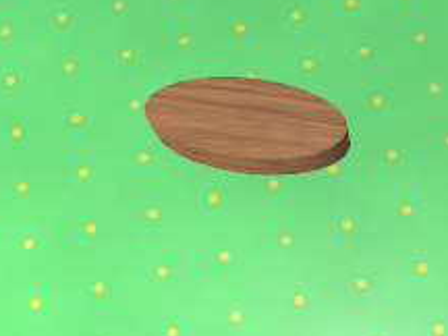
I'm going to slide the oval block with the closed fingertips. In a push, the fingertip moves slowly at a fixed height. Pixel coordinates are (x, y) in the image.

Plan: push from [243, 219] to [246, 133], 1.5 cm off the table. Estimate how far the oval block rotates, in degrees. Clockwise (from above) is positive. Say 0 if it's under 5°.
0
